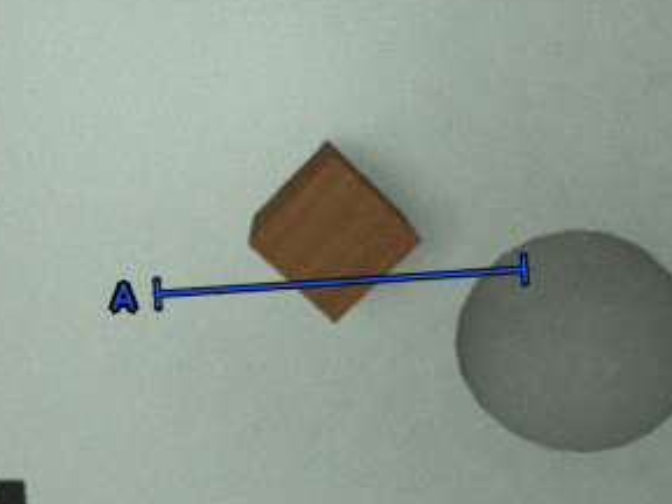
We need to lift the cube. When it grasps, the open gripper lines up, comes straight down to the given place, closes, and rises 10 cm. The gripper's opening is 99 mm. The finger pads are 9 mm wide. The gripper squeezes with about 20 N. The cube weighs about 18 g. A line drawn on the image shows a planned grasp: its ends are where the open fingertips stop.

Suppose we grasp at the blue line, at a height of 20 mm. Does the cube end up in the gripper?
No.
